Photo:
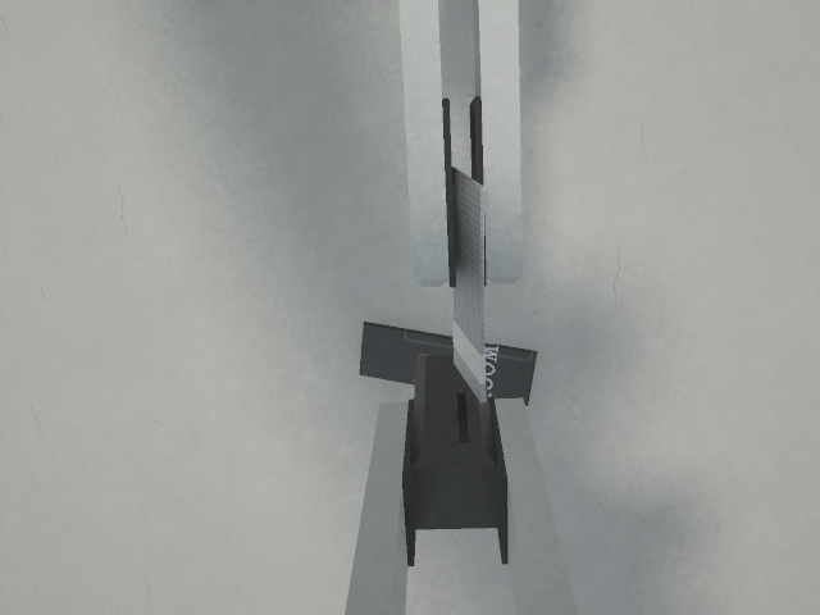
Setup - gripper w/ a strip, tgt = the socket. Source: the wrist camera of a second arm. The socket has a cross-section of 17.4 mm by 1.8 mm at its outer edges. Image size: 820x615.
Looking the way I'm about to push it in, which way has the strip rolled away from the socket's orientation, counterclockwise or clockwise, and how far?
Counterclockwise, 15.9°.
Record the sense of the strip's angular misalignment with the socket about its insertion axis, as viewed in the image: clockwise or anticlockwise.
anticlockwise
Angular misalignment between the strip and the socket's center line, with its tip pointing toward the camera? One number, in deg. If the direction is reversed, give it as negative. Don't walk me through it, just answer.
1.8
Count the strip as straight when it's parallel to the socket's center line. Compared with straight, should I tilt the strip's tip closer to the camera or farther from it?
Farther from the camera.
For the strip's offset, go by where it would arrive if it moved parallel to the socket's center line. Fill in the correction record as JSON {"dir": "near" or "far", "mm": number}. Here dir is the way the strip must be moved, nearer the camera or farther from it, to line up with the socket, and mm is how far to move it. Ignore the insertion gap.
{"dir": "far", "mm": 1.1}
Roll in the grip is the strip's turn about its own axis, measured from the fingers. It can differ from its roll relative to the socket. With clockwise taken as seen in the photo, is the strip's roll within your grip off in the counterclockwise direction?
Yes
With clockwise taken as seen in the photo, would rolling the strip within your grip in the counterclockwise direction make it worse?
Yes
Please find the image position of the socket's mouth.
[462, 415]
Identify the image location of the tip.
[468, 381]
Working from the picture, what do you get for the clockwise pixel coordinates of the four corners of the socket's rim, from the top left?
[456, 392], [465, 392], [469, 441], [459, 441]
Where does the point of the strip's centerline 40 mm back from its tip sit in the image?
[466, 179]
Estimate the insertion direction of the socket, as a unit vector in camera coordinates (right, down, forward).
[0.06, 0.90, 0.42]
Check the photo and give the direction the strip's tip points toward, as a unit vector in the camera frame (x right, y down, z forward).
[0.05, 0.92, 0.40]
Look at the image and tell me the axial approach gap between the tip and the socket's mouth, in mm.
8.7 mm
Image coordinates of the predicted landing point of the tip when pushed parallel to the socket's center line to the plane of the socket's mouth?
[469, 418]
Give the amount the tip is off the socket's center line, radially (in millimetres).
1.8 mm
